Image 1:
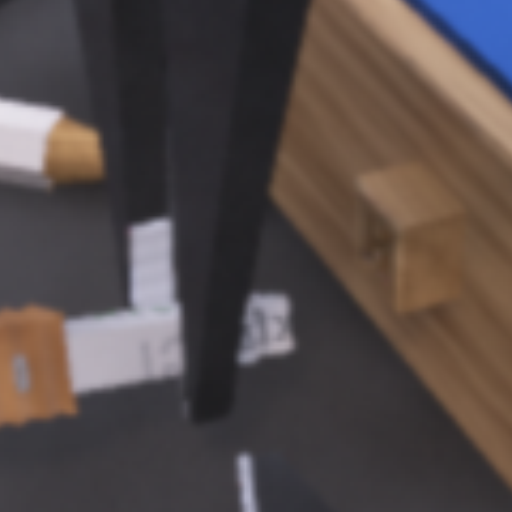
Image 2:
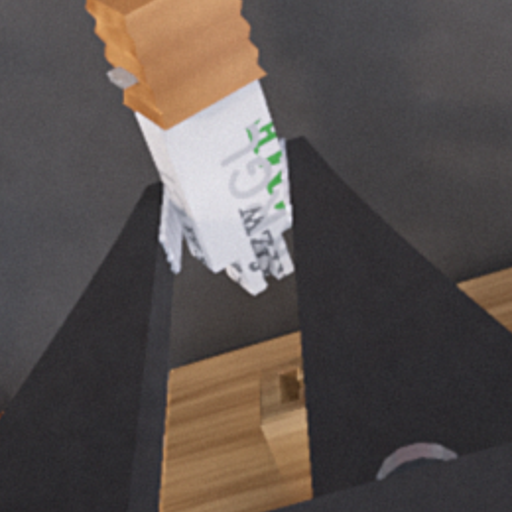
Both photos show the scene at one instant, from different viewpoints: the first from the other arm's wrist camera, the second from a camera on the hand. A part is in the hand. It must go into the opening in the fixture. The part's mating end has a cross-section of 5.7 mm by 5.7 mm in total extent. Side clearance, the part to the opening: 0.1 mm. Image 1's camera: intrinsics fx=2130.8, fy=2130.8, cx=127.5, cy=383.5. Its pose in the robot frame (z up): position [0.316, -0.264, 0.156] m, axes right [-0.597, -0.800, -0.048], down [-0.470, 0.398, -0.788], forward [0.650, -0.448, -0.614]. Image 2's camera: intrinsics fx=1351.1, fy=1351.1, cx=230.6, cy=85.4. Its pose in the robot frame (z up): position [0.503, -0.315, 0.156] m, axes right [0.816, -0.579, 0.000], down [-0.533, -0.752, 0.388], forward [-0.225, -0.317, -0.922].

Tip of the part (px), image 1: [280, 321]
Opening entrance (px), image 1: [375, 245]
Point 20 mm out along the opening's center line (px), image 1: [204, 290]
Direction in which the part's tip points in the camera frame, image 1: [0.95, -0.16, 0.28]
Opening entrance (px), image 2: [303, 380]
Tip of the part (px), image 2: [261, 273]
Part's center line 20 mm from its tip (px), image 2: [209, 132]
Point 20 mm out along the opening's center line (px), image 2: [246, 237]
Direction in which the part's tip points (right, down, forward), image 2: [0.30, 0.84, 0.45]
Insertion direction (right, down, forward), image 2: [0.34, 0.87, 0.37]
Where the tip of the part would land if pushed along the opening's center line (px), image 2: [293, 353]
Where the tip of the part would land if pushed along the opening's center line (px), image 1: [378, 294]
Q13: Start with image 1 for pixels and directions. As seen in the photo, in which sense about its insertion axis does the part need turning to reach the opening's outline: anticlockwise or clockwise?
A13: clockwise
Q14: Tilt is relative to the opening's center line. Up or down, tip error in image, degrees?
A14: Down 5°
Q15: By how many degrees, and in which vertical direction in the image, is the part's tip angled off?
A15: 5° down
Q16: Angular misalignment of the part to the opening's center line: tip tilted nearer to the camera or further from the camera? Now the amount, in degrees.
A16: Further, 1°
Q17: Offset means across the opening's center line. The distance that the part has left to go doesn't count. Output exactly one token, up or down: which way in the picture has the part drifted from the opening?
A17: down
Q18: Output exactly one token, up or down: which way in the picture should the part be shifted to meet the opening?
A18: up
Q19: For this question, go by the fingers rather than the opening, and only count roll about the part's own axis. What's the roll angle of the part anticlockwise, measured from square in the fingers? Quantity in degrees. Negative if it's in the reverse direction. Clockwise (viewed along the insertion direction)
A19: 29
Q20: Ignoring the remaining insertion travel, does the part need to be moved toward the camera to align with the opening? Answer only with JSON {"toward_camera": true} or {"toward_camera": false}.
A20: {"toward_camera": true}
